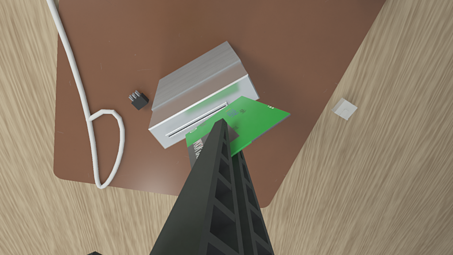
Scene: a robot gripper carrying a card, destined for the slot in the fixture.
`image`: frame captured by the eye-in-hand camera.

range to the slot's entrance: 20.6 cm
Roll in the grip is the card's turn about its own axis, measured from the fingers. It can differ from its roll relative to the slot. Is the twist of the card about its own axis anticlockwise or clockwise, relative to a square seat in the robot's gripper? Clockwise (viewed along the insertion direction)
clockwise
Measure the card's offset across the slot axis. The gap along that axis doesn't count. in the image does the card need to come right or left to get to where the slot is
left
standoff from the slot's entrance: 7.6 mm
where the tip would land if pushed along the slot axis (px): [213, 111]
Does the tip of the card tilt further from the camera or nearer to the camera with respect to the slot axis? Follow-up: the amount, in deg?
further, 16.6°
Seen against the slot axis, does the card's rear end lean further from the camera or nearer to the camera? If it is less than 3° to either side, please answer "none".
nearer
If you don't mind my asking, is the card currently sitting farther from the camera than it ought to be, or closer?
closer
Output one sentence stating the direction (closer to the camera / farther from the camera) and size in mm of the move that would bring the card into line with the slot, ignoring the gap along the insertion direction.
Move it 7.4 mm farther from the camera.
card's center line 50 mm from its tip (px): [226, 130]
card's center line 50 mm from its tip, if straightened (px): [221, 152]
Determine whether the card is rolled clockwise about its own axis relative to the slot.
no
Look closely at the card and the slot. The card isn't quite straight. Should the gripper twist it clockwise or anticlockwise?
clockwise
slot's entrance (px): [197, 121]
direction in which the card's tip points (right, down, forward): [-0.20, -0.22, 0.95]
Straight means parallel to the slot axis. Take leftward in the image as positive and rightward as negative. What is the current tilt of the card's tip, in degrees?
5.3°
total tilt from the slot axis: 17.4°
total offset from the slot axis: 15.9 mm
